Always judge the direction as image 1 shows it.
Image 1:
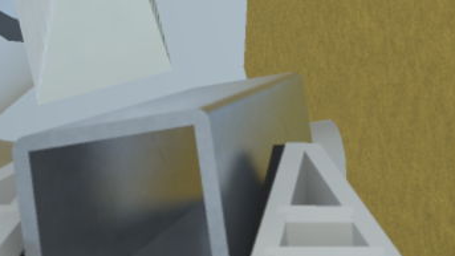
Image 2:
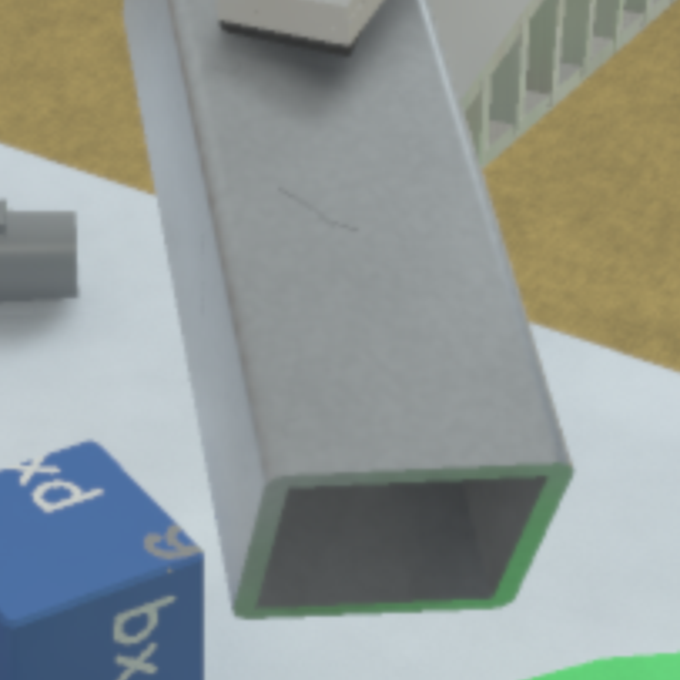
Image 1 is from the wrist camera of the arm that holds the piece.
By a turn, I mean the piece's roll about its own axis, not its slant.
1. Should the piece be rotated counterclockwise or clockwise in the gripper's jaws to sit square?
clockwise

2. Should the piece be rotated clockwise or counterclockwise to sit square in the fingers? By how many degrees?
clockwise, 9.8°
